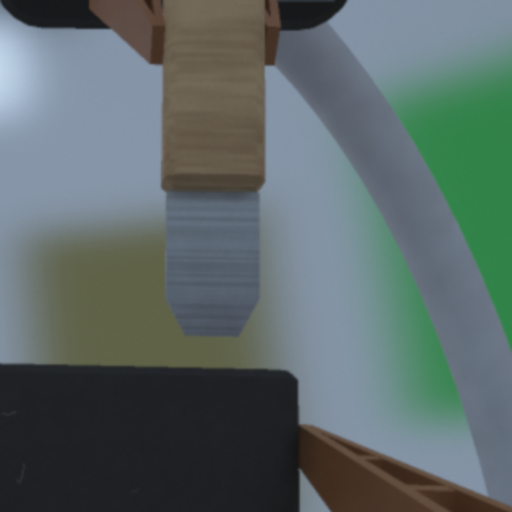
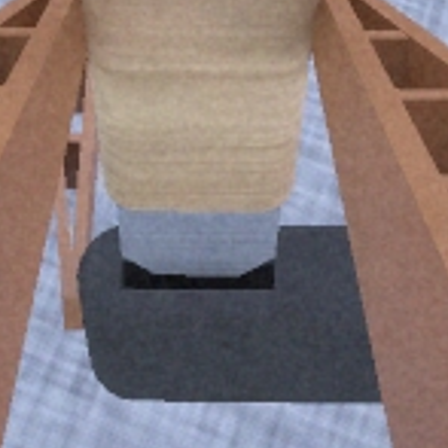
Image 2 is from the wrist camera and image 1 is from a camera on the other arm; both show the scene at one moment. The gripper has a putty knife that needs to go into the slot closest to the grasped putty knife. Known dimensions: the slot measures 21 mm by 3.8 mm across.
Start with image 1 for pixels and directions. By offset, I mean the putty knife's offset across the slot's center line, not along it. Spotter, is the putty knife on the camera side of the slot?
No
